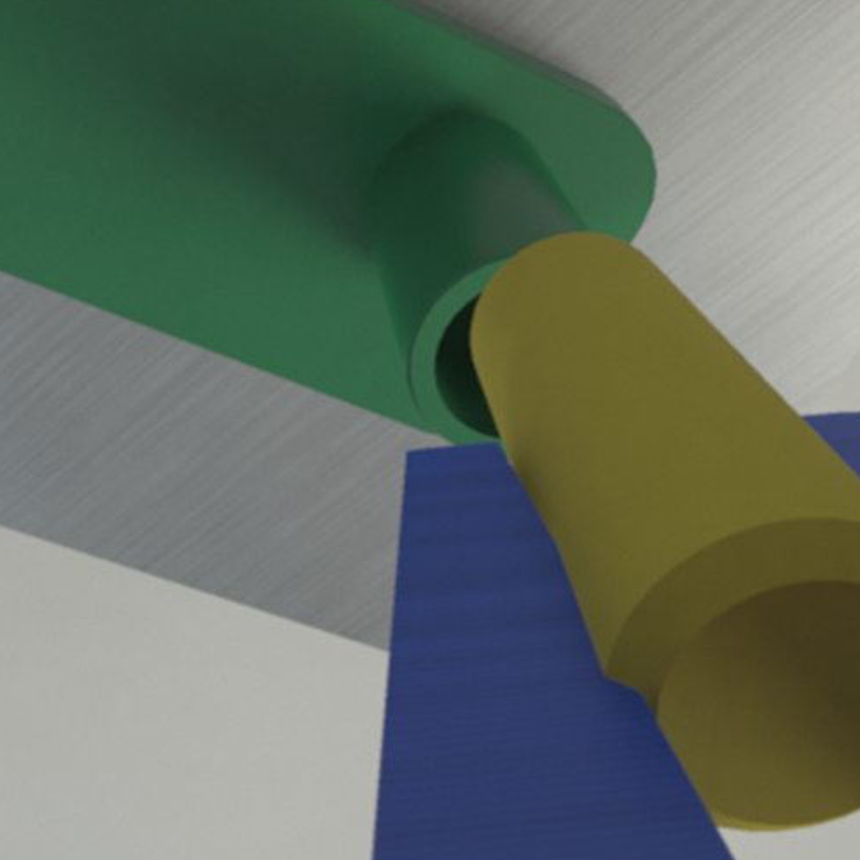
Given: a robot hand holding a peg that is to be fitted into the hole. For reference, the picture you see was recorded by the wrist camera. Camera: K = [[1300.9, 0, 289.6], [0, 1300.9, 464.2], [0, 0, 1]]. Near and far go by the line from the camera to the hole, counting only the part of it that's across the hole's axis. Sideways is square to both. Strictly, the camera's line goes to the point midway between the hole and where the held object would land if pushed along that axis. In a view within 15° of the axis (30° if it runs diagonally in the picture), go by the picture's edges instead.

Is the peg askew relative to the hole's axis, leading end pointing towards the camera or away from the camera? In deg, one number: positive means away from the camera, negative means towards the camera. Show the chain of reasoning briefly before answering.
If it were straight, the peg would be seen about 30° from end-on
It's seen about 21° from end-on
Its tail end leans 30 - 21 = 9° towards the camera, so its leading end points away from the camera
=> 9

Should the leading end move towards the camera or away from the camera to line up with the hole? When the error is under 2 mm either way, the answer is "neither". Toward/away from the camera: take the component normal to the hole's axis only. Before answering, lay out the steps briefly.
Leading end at (569, 326), hole at (525, 361)
Gap along the axis ≈ 13.9 mm
Pushed straight in, it lands at (534, 259)
Its miss has a component of 87.7 px towards the camera
Scale that way ≈ 9.07 px/mm
Offset = 87.7 / 9.07 = 9.7 mm
=> away

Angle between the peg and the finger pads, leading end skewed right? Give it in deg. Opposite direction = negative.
5

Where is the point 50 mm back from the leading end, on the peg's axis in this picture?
(755, 629)

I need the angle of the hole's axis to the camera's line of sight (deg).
31°

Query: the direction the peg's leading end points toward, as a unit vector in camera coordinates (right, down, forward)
[0.01, -0.40, 0.92]
